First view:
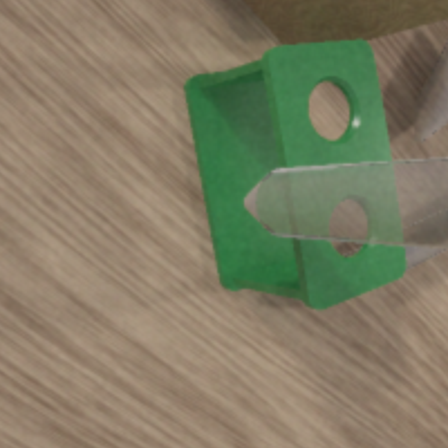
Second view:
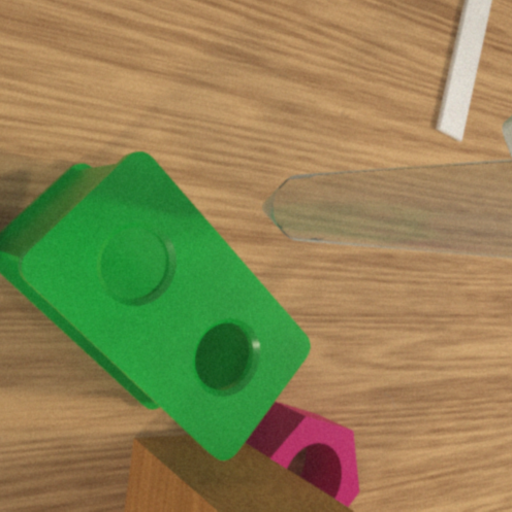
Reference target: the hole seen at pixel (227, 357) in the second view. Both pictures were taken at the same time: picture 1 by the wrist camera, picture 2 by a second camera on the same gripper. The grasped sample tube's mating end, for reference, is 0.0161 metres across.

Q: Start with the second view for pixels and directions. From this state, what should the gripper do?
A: Move the grasped sample tube 39 mm down in the image and 3 mm toward the camera. Then push it straight in.

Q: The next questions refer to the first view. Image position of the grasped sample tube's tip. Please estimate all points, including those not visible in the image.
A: [250, 202]

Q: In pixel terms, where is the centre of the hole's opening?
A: [335, 110]

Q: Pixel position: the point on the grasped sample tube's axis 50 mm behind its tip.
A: [394, 203]

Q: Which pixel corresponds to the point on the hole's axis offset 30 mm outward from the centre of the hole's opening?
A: [412, 96]

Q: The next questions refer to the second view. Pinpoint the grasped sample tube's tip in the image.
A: [268, 207]

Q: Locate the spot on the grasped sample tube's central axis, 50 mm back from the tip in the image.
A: [411, 208]

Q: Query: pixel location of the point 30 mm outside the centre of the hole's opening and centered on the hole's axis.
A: [297, 386]

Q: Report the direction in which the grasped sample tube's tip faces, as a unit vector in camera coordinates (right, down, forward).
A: [-0.52, 0.00, 0.86]

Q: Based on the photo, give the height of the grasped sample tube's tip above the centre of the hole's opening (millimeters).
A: 2 mm

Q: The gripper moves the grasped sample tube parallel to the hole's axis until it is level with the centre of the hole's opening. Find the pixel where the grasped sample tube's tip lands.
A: [265, 207]

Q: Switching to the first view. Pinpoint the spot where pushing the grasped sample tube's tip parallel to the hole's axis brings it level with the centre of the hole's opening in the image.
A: [246, 202]
